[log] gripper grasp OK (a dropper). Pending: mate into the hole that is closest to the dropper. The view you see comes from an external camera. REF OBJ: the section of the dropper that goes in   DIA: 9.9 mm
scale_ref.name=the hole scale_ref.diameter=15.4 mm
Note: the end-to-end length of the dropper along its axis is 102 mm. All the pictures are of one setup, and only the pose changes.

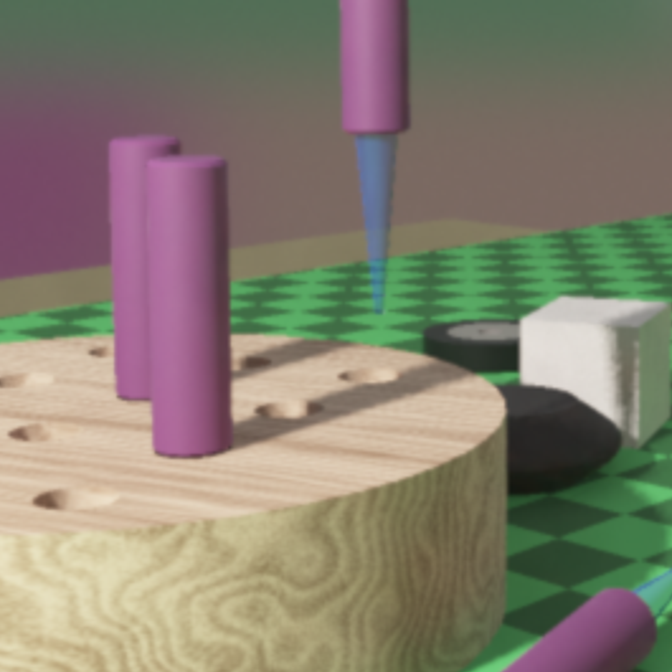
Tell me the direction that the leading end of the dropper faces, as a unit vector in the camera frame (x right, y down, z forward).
[0.00, 1.00, 0.08]

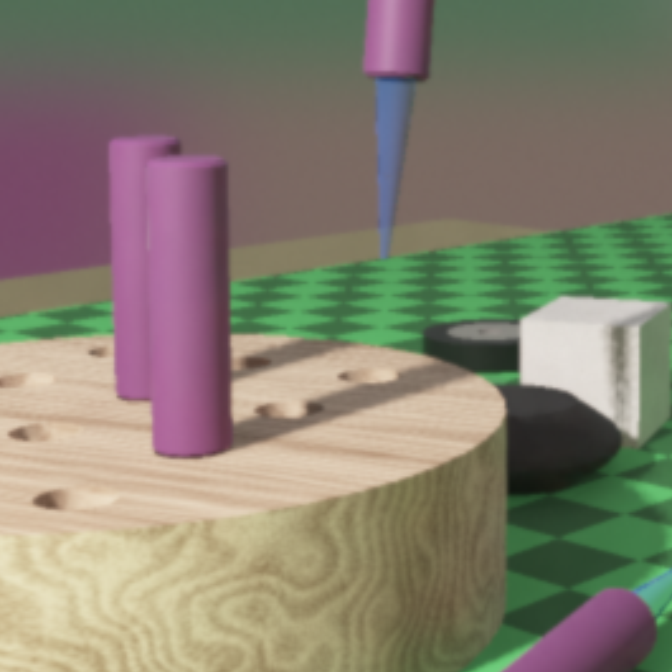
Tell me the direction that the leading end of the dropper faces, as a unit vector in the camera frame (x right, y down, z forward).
[-0.06, 1.00, -0.06]

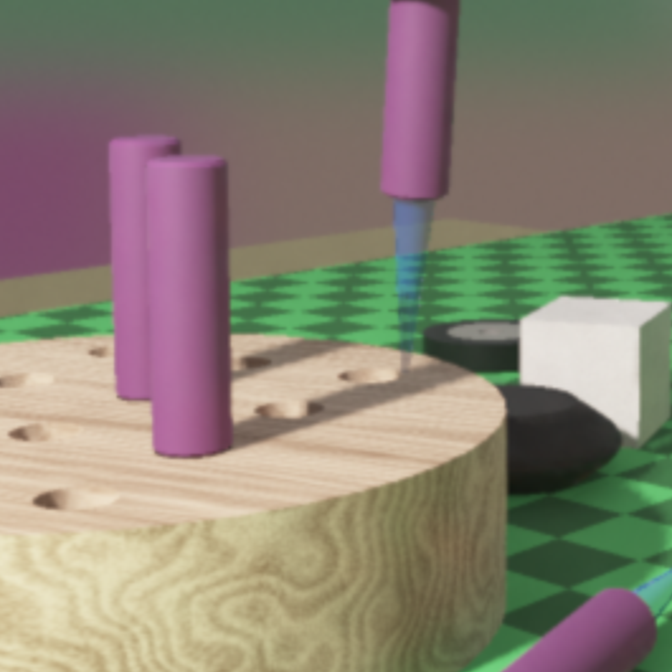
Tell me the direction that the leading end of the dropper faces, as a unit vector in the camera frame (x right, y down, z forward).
[-0.07, 0.98, 0.19]

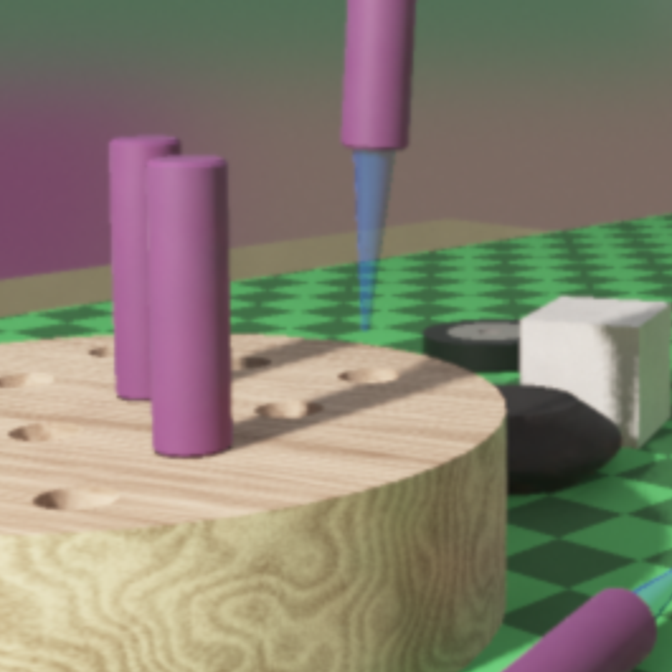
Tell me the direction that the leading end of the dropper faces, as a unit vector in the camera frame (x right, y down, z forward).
[-0.06, 0.99, 0.08]

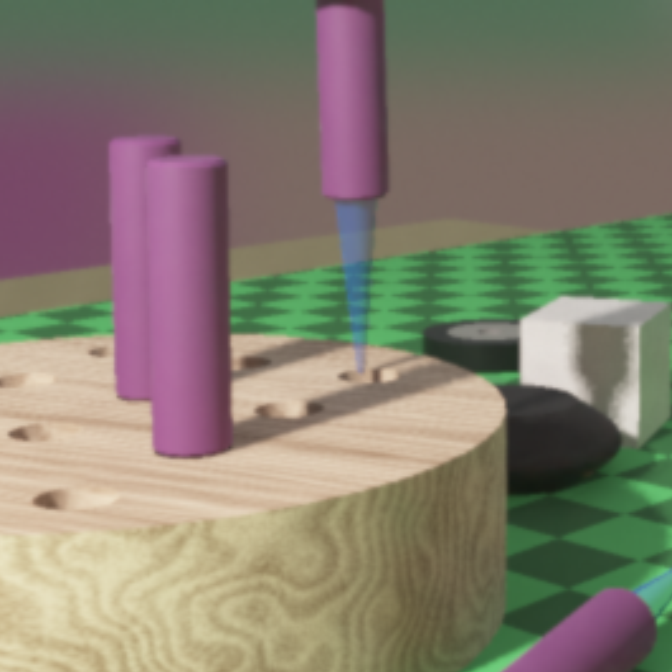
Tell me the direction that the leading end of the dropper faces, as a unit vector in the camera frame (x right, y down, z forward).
[0.01, 0.99, 0.15]

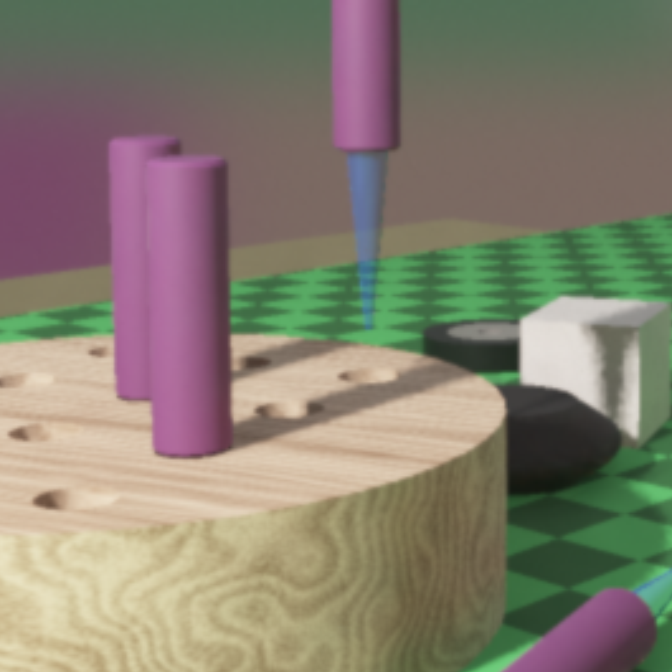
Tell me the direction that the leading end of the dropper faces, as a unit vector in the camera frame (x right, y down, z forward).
[0.00, 1.00, 0.10]

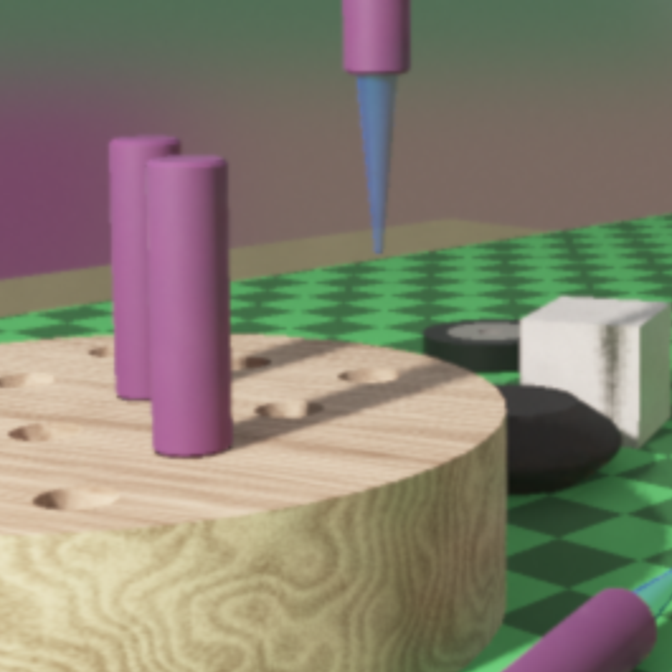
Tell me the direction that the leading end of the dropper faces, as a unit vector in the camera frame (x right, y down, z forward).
[0.00, 1.00, 0.10]

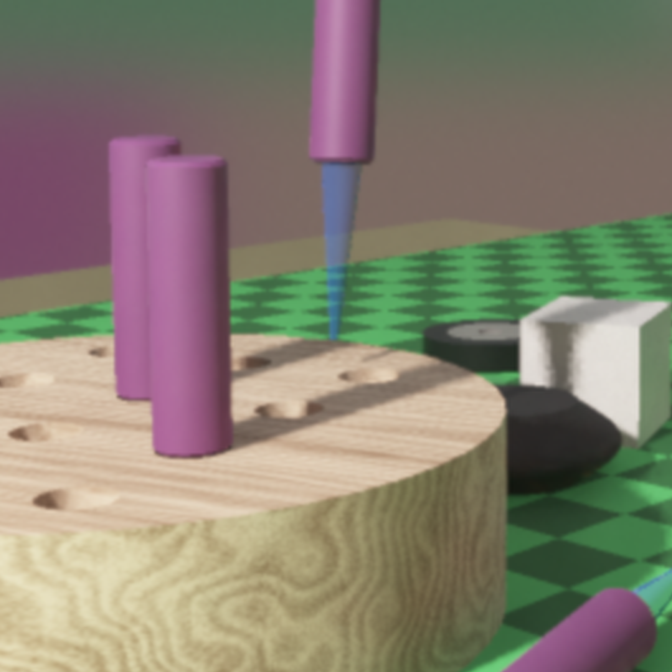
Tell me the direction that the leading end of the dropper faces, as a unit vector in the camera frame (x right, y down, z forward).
[-0.03, 1.00, -0.06]
